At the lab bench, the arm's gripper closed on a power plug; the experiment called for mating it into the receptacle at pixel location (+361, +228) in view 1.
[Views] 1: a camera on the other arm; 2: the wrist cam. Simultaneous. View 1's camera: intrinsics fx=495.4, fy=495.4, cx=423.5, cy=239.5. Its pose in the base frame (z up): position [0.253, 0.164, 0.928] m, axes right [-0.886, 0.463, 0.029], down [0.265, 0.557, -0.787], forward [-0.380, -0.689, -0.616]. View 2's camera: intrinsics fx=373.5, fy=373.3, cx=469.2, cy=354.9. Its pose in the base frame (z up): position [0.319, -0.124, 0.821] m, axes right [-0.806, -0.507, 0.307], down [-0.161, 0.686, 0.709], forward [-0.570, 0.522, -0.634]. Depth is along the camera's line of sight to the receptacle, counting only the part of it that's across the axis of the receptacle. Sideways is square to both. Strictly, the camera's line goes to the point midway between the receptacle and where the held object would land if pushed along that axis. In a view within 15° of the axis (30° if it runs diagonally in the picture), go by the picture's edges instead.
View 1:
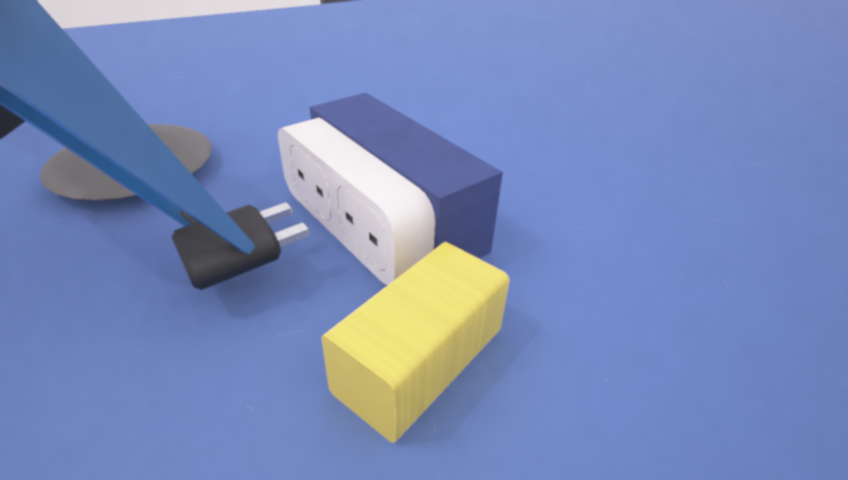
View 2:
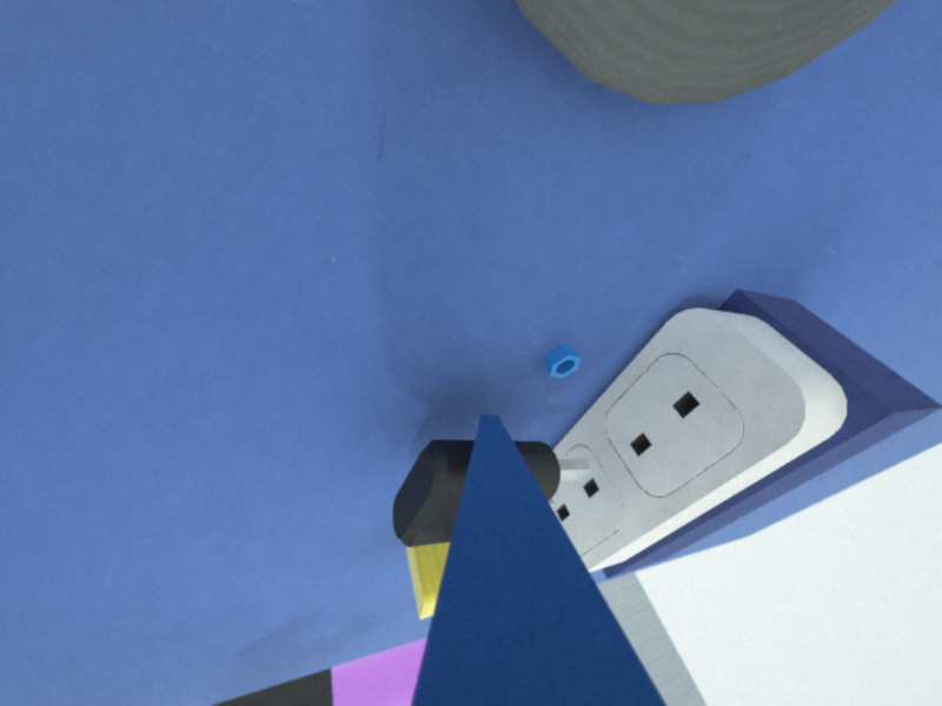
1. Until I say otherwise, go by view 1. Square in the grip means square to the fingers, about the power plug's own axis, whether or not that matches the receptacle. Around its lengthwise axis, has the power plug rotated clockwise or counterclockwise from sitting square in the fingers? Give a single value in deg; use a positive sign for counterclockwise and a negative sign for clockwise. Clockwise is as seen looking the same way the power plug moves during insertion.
-30

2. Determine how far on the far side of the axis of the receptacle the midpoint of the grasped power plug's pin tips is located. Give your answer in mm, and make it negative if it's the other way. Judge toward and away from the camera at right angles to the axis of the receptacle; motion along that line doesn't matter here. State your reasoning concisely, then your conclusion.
View 1: tip at (298, 218), receptacle at (361, 228)
View 2: tip at (565, 486), receptacle at (576, 500)
Let g be the gap along the axis, d the offset away from view 1's camera, and s the offset downward in view 1
s ≈ -16.2 mm
In view 1 it looks 26.9 mm out along the axis: 0.91 g + 0.41 d + 0.01 s = 26.9
In view 2 it looks -5.0 mm across the axis (down is positive): -0.84 d - 0.54 s = -5.0
Solving: g = 22.4 mm, d = 16.4 mm
Answer: 16.4

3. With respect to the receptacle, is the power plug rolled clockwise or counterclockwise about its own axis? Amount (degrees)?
2° counterclockwise

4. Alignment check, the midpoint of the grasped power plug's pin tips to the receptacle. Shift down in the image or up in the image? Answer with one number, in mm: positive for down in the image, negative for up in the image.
16.2
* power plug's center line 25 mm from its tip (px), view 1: (249, 236)
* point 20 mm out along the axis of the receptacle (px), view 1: (325, 243)
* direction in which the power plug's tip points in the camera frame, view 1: [0.83, -0.37, 0.42]
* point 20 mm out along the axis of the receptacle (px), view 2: (537, 508)
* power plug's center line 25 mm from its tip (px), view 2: (505, 490)
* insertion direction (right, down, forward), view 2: [0.89, 0.03, 0.46]
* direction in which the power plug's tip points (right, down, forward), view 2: [0.87, 0.13, 0.47]
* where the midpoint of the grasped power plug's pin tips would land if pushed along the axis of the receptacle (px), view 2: (611, 479)
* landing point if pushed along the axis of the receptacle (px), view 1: (337, 203)
